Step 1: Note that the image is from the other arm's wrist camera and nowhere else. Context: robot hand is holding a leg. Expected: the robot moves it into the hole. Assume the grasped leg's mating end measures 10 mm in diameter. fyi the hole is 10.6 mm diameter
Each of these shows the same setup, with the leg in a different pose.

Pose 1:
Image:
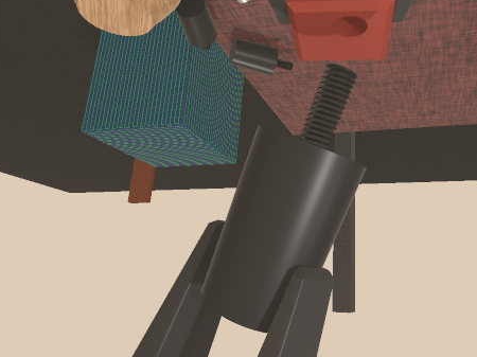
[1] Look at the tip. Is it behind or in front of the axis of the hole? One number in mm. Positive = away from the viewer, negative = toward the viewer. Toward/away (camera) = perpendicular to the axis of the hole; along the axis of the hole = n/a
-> 1.9
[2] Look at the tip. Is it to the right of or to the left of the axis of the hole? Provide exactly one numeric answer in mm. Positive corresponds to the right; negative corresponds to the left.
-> -1.9
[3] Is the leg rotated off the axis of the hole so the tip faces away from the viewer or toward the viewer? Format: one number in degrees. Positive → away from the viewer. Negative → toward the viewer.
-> -14
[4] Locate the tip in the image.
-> x=342, y=70
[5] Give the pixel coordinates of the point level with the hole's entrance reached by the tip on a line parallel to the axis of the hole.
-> x=342, y=30
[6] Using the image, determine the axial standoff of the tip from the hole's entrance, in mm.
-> 13.0

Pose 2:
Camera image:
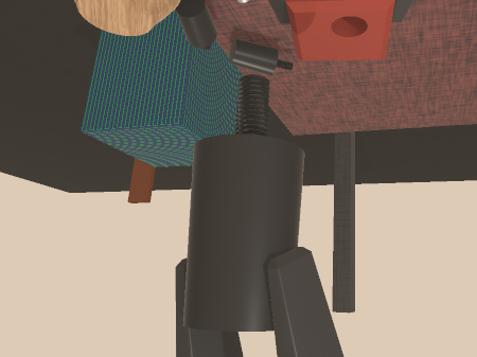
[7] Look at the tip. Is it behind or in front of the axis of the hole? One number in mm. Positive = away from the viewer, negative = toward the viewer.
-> 15.7
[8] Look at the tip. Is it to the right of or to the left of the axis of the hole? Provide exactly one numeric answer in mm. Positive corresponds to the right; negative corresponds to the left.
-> -28.1
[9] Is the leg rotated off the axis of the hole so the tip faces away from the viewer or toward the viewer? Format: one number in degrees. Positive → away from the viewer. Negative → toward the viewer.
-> 0
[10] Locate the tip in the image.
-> x=254, y=80
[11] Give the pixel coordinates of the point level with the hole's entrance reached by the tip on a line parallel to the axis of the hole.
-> x=257, y=50
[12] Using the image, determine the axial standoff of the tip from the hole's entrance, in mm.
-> 10.9

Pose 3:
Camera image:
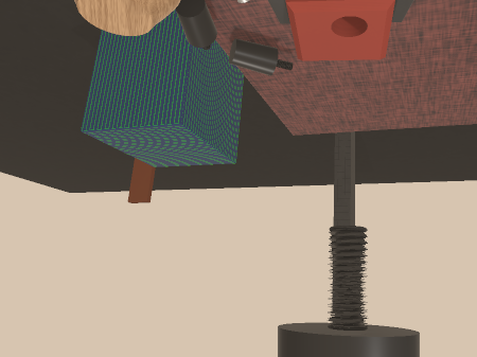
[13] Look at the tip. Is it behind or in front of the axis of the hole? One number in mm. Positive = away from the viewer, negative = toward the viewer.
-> 0.0
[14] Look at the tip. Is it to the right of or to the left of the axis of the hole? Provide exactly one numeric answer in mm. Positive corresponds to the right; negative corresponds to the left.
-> 0.0
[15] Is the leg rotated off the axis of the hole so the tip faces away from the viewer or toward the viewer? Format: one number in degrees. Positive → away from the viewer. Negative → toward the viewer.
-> 0
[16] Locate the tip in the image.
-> x=348, y=227
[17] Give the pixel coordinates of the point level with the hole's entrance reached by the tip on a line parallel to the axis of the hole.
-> x=349, y=27
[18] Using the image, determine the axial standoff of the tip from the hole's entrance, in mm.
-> 58.5
